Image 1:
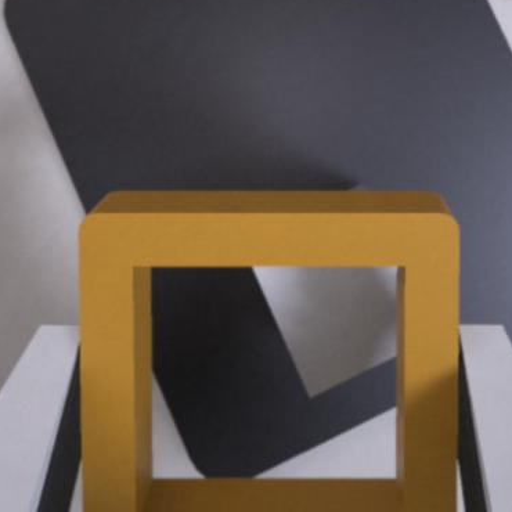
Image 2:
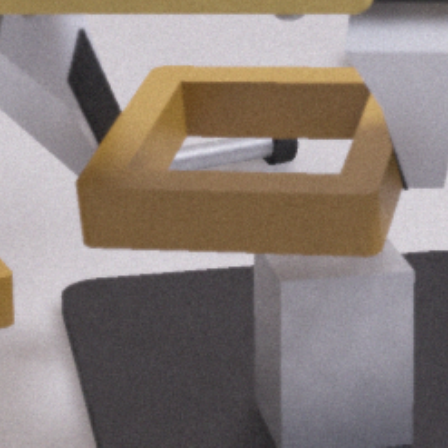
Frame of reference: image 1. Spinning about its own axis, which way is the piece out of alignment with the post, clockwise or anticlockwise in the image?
It's out clockwise.
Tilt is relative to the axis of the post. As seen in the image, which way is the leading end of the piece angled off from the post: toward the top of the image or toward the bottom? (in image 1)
top
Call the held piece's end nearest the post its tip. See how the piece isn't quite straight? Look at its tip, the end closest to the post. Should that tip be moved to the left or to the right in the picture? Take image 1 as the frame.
Left
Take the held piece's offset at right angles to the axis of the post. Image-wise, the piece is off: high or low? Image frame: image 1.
Low
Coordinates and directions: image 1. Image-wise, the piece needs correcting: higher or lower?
Higher
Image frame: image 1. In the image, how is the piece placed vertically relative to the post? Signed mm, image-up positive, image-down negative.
-4.7 mm
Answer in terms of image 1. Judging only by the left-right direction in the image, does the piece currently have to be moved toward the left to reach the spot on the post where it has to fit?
No
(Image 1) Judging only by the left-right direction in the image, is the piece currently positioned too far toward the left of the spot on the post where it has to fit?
Yes
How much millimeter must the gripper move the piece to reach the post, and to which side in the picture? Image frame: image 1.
10.4 mm to the right
